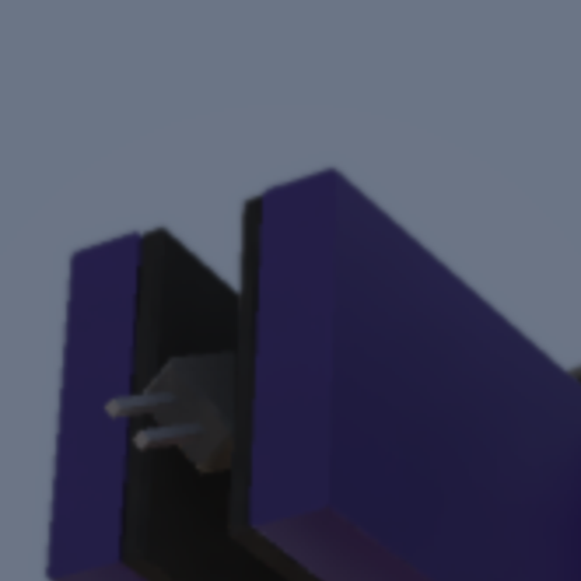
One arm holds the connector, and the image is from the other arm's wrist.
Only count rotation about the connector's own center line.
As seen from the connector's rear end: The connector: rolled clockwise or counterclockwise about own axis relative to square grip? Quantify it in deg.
31° clockwise
